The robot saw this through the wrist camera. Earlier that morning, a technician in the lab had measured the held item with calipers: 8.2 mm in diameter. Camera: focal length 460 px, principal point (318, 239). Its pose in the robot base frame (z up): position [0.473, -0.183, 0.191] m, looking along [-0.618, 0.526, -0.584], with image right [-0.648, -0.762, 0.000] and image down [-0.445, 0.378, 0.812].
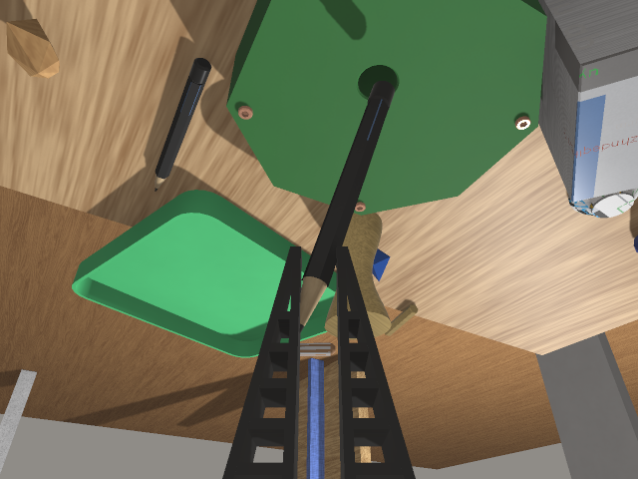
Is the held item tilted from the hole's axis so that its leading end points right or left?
right
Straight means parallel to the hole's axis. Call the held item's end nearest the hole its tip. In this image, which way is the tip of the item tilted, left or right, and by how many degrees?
Right, 18 degrees
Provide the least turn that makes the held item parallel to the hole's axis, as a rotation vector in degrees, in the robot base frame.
[17, -8, 0]
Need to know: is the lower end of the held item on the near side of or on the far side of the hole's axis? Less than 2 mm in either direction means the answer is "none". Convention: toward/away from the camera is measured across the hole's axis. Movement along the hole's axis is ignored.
near side
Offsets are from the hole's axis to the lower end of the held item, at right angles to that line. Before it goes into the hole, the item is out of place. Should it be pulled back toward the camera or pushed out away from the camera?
Pushed out
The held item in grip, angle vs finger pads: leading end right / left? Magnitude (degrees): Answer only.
right, 18°
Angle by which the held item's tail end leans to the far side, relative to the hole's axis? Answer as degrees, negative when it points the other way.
1
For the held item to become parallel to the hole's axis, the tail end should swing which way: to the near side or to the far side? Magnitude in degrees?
near side, 1°
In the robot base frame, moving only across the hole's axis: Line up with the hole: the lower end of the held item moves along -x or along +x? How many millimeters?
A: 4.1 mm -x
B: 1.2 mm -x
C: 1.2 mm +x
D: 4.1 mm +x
A
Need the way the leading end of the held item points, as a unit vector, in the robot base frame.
[-0.13, -0.29, -0.95]
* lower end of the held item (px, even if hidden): (384, 88)
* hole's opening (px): (377, 83)
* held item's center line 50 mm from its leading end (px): (346, 194)
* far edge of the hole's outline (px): (379, 99)
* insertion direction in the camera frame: [0.00, -0.81, 0.58]
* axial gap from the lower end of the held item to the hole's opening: 11.4 mm
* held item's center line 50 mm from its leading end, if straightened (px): (398, 191)
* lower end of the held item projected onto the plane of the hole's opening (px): (381, 69)
